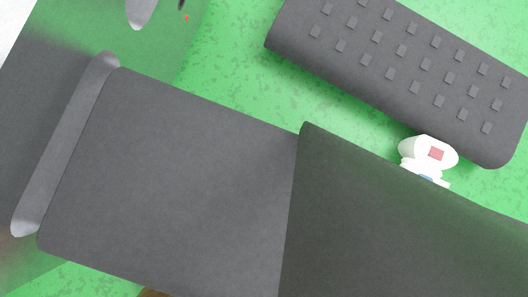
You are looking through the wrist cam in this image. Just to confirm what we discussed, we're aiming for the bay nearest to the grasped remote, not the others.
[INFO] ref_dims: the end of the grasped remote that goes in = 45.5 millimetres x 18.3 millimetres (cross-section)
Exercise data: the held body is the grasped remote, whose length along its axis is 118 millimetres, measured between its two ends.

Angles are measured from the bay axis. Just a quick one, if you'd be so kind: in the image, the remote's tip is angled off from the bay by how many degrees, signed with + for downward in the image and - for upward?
+2°

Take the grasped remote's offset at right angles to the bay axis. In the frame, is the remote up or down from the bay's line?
It's down from the line in the frame.

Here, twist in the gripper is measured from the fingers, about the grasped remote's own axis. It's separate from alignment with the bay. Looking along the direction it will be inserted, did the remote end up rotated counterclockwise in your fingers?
No

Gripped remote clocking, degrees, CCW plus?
-23°

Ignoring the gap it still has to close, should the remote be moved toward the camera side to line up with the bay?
Yes
